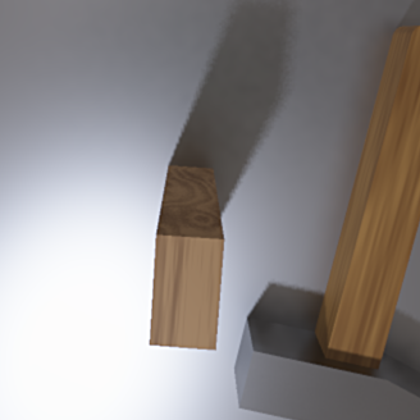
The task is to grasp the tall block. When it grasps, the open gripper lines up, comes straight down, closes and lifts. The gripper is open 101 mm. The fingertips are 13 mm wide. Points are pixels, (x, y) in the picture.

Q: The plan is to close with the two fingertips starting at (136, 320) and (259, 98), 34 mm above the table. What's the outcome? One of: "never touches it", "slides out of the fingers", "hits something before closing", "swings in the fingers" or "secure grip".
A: secure grip
